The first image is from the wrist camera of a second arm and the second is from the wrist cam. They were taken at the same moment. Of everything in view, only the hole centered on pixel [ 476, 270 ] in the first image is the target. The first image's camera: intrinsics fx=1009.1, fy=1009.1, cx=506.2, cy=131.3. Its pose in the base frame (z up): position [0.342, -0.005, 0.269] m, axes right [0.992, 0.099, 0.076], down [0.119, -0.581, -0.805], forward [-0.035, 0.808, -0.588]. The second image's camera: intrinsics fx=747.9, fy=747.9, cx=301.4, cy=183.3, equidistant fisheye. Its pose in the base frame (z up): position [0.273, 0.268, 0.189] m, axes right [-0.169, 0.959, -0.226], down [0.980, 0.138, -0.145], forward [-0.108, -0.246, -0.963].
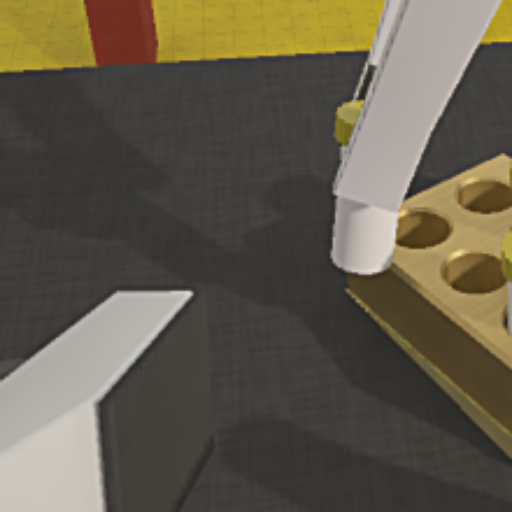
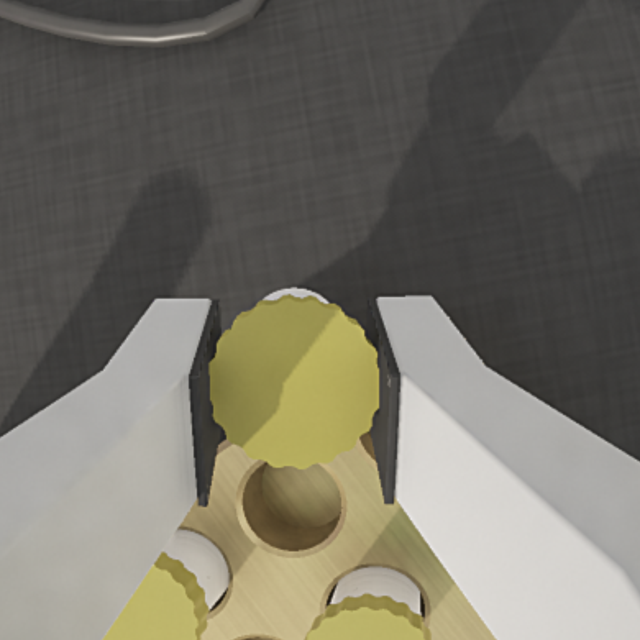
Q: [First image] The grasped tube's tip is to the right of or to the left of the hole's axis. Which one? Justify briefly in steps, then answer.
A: Tip at (361, 260), hole at (476, 270)
Gap along the axis ≈ 5.4 mm
Pushed straight in, it lands at (363, 273)
Its miss has a component of 113.2 px to the left
Scale that way ≈ 3.03 px/mm
Offset = 113.2 / 3.03 = 37.4 mm
So: Left
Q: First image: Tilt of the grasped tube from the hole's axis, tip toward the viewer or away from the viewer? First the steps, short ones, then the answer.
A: Tip at (361, 260)
10 mm back along its center line: (364, 233)
If it were straight, that would be at (359, 236)
The difference has a component of 2.9 px away from the viewer
At about 1.89 px/mm, that's 2.9 / 1.89 = 1.5 mm
Its back end leans asin(1.5 / 10) = 9° that way, so its tip points toward the viewer
So: Toward
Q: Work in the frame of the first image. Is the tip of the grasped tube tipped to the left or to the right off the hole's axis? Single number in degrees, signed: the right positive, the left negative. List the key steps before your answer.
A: Tip at (361, 260)
10 mm back along its center line: (364, 233)
If it were straight, that would be at (359, 236)
The difference has a component of 4.7 px to the right
At about 3.13 px/mm, that's 4.7 / 3.13 = 1.5 mm
Its back end leans asin(1.5 / 10) = 9° that way, so its tip points to the left
So: -9
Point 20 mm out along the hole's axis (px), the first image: (475, 221)
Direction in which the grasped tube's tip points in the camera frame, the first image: [-0.14, 0.92, 0.37]
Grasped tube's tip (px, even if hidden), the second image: (294, 335)
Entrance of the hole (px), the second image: (290, 505)
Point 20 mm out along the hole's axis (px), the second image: (273, 527)
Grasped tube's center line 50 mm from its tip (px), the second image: (294, 384)
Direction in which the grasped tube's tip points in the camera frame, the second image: [-0.01, 0.06, 1.00]
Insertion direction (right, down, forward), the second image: [0.15, 0.21, 0.97]
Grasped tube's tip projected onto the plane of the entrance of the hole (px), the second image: (298, 335)
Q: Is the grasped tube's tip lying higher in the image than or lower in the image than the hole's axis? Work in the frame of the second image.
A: Higher
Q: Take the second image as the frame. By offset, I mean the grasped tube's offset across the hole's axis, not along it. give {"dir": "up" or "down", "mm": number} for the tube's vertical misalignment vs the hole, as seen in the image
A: {"dir": "up", "mm": 37.3}
